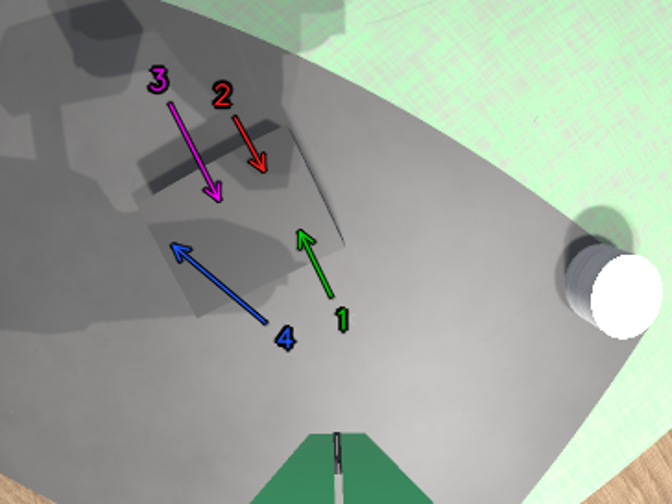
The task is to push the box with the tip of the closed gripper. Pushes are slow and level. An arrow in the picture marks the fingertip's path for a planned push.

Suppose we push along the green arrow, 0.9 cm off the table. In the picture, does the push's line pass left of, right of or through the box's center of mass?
Right of it

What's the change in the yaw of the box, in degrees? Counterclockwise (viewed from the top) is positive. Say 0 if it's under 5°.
9
